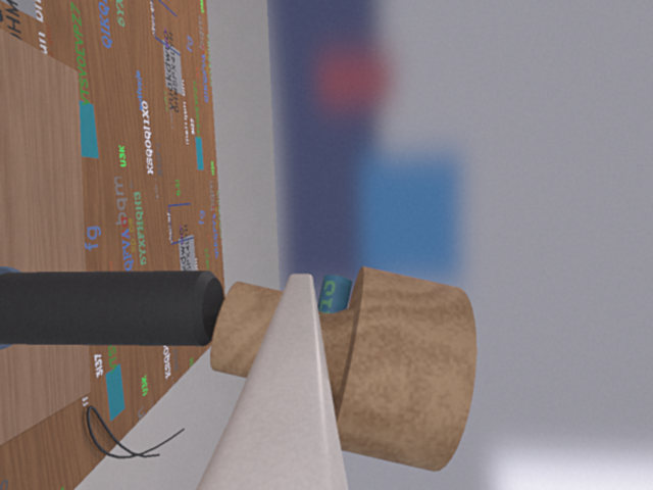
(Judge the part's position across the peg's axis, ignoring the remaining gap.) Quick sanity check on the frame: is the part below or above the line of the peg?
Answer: Below

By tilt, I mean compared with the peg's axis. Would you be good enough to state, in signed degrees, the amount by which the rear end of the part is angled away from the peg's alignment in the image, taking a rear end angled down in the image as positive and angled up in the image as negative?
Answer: +12.3°

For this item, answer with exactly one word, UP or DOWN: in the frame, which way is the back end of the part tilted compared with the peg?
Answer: DOWN

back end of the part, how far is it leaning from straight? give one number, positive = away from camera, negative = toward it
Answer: +6.4°

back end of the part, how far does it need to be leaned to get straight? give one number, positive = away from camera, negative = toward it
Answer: -6.4°

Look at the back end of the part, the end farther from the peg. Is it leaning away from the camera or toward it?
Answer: Away

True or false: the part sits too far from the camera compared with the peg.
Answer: True
